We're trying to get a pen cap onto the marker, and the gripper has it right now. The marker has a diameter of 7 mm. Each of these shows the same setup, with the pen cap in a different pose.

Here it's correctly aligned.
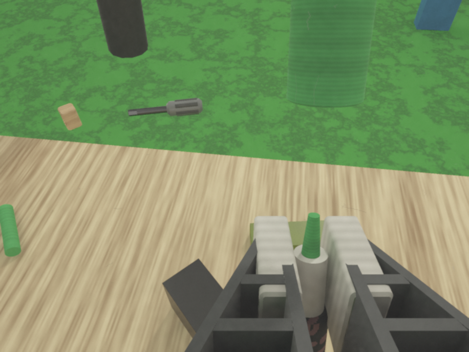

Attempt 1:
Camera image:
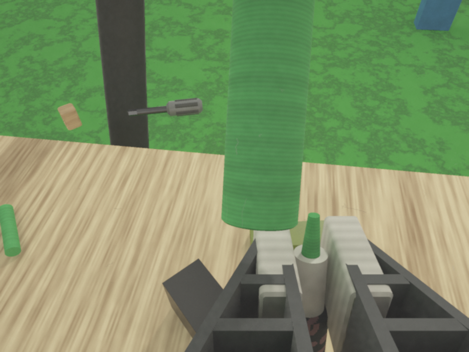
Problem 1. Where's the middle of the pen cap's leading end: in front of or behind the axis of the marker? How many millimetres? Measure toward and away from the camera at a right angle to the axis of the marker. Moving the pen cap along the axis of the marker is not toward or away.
9.7 mm in front
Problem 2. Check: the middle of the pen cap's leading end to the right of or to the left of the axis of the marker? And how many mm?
8.9 mm left

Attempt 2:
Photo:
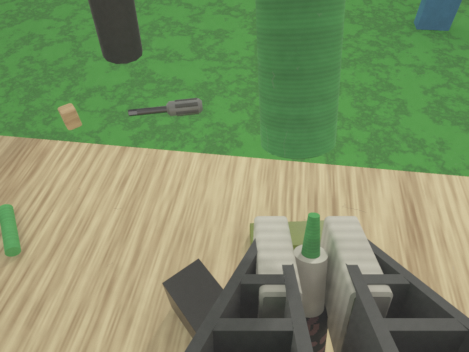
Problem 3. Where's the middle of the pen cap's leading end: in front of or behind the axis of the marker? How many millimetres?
2.3 mm in front
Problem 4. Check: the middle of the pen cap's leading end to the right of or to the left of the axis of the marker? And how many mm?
3.6 mm left

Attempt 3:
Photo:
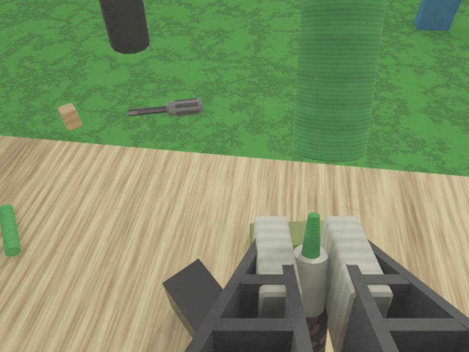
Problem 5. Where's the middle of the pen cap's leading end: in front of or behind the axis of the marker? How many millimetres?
0.0 mm
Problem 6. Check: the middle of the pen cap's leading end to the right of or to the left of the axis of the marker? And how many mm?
1.3 mm right

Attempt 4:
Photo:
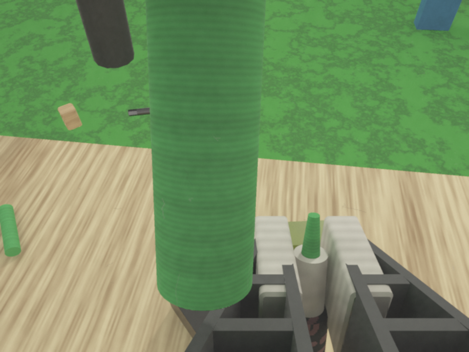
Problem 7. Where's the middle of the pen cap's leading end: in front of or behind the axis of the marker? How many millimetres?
21.9 mm in front
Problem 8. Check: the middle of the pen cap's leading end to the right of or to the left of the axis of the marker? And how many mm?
15.5 mm left

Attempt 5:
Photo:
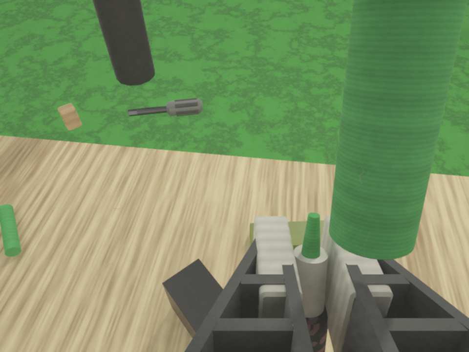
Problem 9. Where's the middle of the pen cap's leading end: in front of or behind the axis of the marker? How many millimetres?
9.2 mm in front
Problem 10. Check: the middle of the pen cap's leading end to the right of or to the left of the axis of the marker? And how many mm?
8.9 mm right
